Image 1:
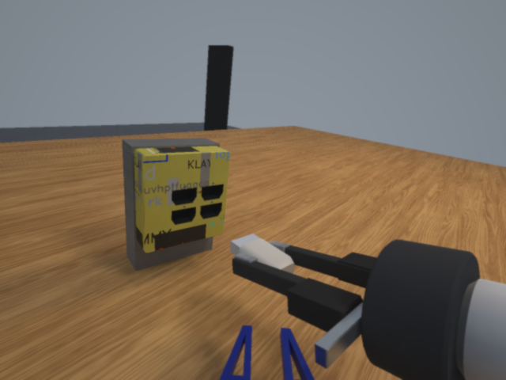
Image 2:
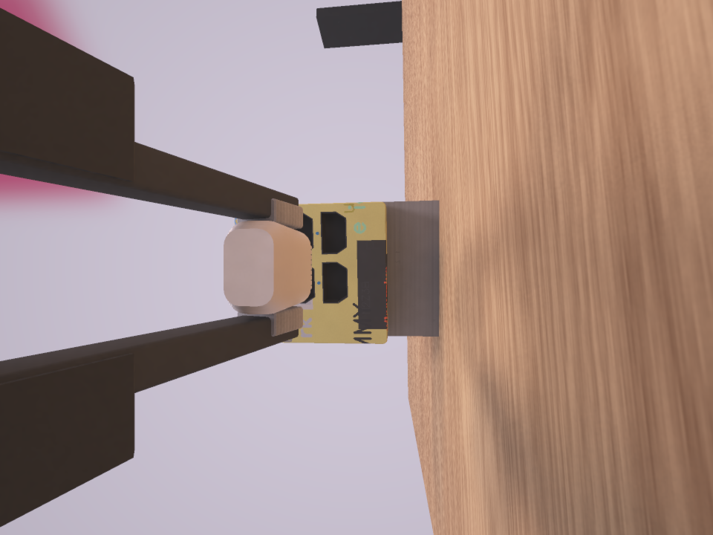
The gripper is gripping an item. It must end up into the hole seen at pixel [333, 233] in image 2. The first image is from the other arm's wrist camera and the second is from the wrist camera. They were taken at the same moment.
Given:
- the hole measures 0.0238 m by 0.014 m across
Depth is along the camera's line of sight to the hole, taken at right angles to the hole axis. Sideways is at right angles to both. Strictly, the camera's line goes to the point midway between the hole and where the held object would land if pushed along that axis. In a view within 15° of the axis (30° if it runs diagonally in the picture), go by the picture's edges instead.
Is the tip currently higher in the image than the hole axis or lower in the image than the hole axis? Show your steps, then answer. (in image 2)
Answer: Tip at (295, 267), hole at (333, 233)
Gap along the axis ≈ 72.2 mm
Pushed straight in, it lands at (328, 256)
Its miss has a component of 23.3 px toward the bottom of the picture
Scale that way ≈ 1.68 px/mm
Offset = 23.3 / 1.68 = 13.9 mm
Final answer: lower
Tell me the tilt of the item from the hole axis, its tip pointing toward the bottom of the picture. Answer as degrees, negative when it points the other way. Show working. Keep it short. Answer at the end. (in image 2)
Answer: Tip at (295, 267)
30 mm back along its center line: (269, 267)
If it were straight, that would be at (269, 276)
The difference has a component of 8.9 px toward the top of the picture
At about 3.17 px/mm, that's 8.9 / 3.17 = 2.8 mm
Its rear end leans asin(2.8 / 30) = 5° that way, so its tip points toward the bottom of the picture
Final answer: 5
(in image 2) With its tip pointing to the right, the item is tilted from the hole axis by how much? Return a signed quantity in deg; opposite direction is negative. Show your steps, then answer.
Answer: Tip at (295, 267)
30 mm back along its center line: (269, 267)
If it were straight, that would be at (269, 276)
The difference has a component of 0.5 px to the right
At about 3.09 px/mm, that's 0.5 / 3.09 = 0.2 mm
Its rear end leans asin(0.2 / 30) = 0° that way
Final answer: 0
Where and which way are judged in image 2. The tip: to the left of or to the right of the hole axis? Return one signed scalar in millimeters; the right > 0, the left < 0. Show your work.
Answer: Tip at (295, 267), hole at (333, 233)
Gap along the axis ≈ 72.2 mm
Pushed straight in, it lands at (328, 256)
Its miss has a component of 5.5 px to the left
Scale that way ≈ 1.66 px/mm
Offset = 5.5 / 1.66 = 3.3 mm
Final answer: -3.3
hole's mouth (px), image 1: (211, 210)
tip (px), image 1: (241, 244)
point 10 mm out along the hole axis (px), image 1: (216, 214)
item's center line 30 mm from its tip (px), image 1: (267, 262)
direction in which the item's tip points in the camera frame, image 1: [-0.67, -0.33, 0.66]
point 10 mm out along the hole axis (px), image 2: (330, 232)
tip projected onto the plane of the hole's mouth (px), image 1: (199, 209)
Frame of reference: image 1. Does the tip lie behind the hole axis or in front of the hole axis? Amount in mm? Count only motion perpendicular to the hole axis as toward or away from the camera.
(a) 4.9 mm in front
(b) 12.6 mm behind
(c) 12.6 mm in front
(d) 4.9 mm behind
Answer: c
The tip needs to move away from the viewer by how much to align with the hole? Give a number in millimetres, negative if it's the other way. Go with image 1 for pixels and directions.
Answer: 12.6
